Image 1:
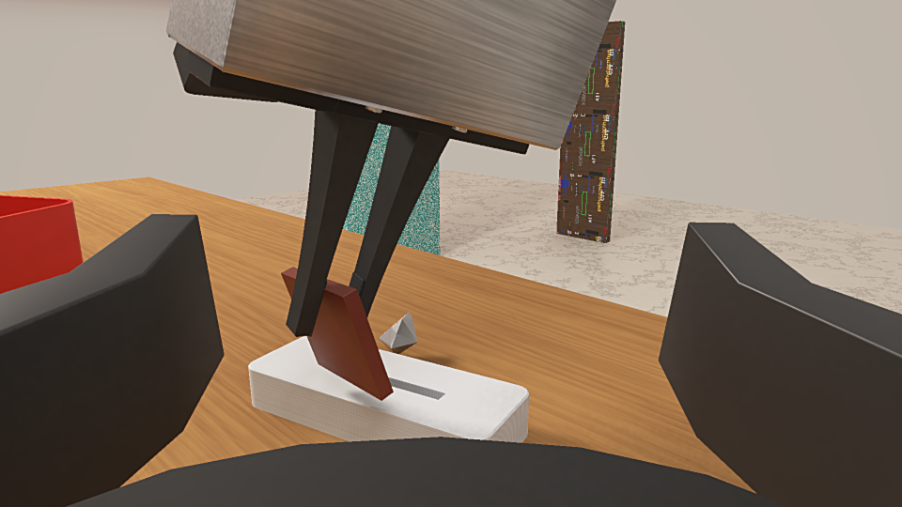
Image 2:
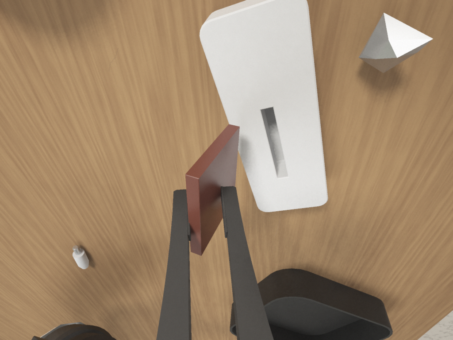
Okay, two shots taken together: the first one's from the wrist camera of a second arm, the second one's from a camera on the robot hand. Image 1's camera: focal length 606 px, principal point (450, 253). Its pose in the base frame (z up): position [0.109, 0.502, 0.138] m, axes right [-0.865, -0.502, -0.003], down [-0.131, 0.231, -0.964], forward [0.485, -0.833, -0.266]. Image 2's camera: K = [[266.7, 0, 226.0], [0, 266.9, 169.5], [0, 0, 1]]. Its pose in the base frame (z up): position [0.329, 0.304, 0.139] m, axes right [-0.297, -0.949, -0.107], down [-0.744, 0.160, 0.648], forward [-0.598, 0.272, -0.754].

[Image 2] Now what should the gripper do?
Tilt the held part's rear end 16 deg right and 4 deg away from the camera, pivoting on its leading end. Turn it 19 deg counterclockwise, as seen from its rear end. Shift the held part 23 mm right and 4 mm toward the camera. Then push it straight in.
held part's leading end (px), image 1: (353, 377)
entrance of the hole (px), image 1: (394, 382)
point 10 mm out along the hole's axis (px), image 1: (393, 360)
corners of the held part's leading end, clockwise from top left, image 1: (318, 364), (329, 357), (393, 392), (381, 401)
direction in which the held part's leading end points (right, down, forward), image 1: [0.25, 0.89, 0.39]
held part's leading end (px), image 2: (231, 164)
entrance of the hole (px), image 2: (275, 146)
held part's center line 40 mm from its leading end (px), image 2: (197, 215)
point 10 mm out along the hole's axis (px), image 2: (276, 158)
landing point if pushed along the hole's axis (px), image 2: (233, 150)
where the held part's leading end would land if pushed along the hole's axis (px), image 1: (354, 405)
